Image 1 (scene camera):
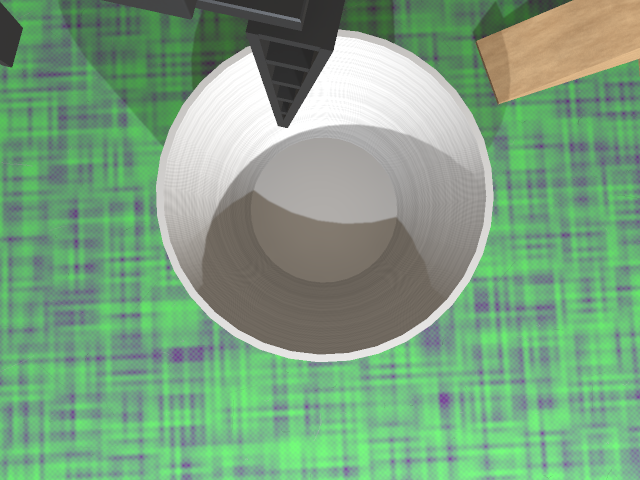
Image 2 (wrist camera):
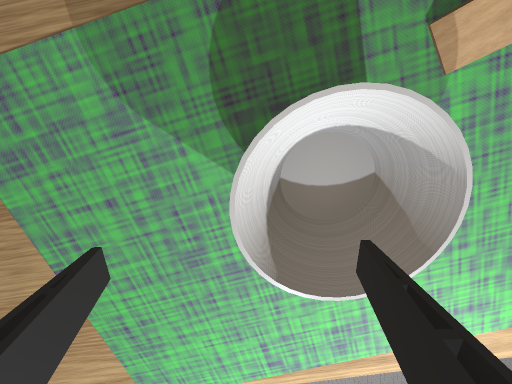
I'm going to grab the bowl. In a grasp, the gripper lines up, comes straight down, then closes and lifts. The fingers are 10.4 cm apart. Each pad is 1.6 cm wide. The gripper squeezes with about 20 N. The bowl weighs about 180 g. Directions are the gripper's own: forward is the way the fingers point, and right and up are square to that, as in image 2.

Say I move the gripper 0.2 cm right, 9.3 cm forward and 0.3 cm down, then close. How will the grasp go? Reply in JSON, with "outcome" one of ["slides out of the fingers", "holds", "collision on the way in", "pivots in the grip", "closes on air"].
{"outcome": "pivots in the grip"}

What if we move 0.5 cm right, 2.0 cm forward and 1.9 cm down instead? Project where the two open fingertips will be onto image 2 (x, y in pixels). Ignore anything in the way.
[144, 267] and [350, 262]

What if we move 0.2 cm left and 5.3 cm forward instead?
[145, 205] and [323, 201]

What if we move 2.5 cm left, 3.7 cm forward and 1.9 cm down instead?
[101, 250] and [287, 245]

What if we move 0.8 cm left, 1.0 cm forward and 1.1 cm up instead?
[92, 228] and [334, 222]

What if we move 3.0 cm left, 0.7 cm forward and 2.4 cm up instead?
[25, 206] and [283, 199]

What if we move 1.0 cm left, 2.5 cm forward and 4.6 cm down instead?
[128, 302] and [315, 297]

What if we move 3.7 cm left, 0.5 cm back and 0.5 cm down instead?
[10, 284] and [269, 277]
